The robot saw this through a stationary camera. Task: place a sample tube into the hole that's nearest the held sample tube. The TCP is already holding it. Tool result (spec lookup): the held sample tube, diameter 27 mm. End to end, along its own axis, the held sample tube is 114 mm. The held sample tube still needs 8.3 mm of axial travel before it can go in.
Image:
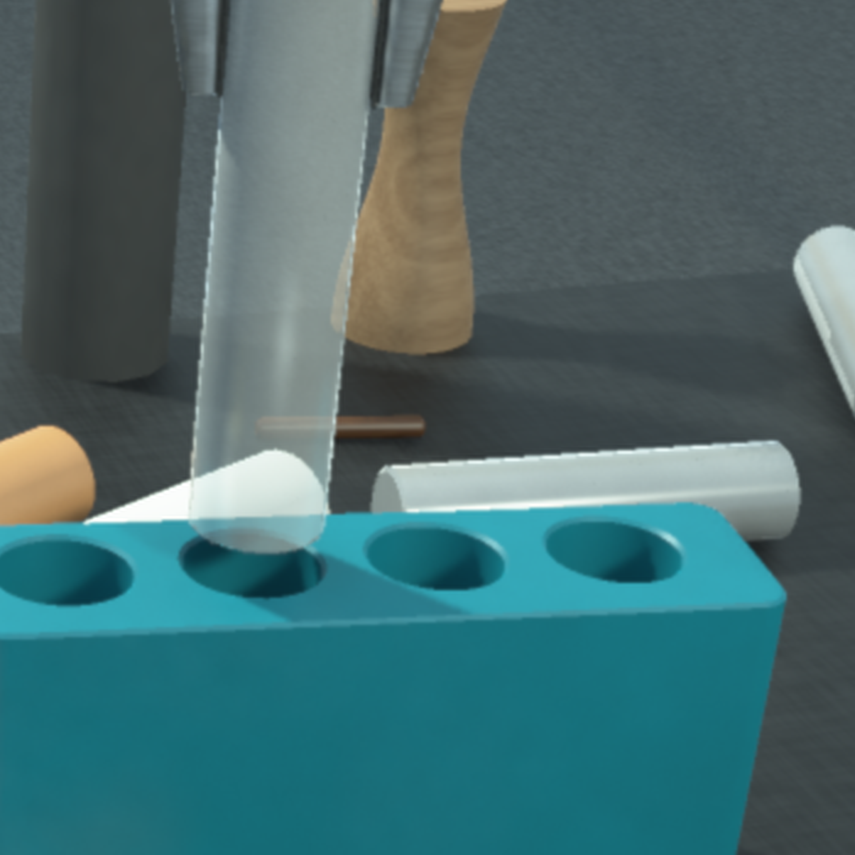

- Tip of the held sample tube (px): (255, 524)
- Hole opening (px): (252, 562)

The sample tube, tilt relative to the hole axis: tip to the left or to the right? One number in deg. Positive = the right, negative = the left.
0
